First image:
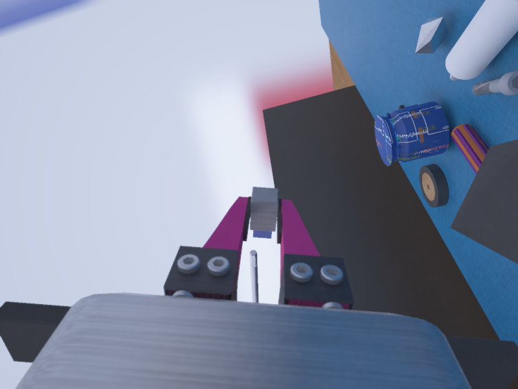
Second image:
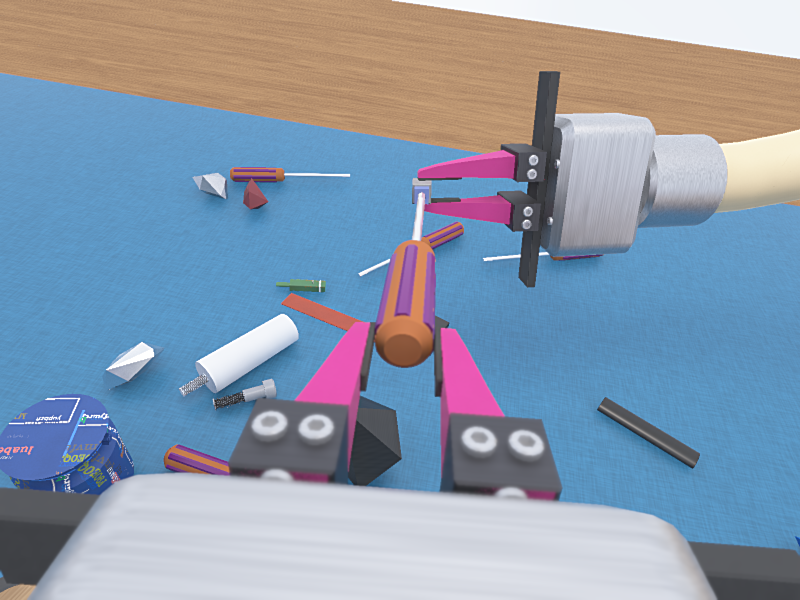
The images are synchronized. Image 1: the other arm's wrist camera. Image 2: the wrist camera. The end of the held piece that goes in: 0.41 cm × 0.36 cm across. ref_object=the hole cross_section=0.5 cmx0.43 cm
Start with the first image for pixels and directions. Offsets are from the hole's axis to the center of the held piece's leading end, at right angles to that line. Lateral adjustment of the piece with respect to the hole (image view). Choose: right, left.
Right

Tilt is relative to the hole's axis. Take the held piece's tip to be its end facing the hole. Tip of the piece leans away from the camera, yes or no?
No

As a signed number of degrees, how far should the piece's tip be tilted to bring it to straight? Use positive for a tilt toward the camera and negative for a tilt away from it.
-2°

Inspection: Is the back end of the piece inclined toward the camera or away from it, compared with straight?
The back end is inclined 2° away from the camera.

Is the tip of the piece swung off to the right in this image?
No.

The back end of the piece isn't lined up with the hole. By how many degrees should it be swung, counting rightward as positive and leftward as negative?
-3°

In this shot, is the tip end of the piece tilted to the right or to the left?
It's tilted to the left.
